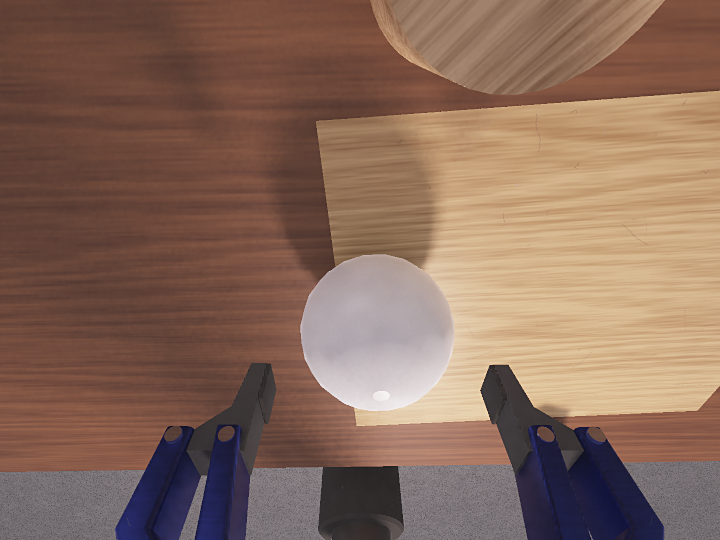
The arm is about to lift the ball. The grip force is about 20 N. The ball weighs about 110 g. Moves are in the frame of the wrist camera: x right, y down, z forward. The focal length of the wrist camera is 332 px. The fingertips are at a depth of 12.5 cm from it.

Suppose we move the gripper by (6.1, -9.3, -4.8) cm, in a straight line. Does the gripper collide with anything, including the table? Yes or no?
Yes
